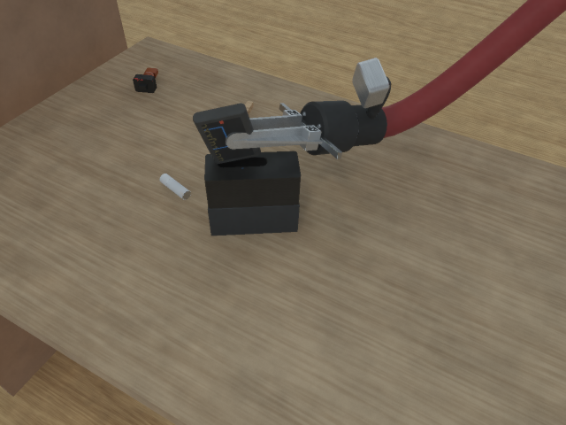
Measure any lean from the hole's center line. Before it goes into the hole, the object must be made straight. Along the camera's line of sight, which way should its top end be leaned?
Away from the camera
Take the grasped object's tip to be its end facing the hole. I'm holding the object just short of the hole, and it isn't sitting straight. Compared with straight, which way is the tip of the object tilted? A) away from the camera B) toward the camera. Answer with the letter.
A
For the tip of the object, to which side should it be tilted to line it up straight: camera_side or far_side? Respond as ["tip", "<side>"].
["tip", "camera_side"]
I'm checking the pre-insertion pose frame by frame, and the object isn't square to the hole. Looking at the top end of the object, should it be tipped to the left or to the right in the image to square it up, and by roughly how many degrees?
To the right, about 12°
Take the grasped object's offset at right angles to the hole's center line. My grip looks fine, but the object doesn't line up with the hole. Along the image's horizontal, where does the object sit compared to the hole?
To the left of it.
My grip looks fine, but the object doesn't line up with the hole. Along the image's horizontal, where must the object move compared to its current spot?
To the right of it.
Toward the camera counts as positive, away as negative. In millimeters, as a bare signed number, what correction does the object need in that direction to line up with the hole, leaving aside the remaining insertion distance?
4.1
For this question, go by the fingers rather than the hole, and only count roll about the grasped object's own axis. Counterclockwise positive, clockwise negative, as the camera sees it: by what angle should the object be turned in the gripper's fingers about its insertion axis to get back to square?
26°
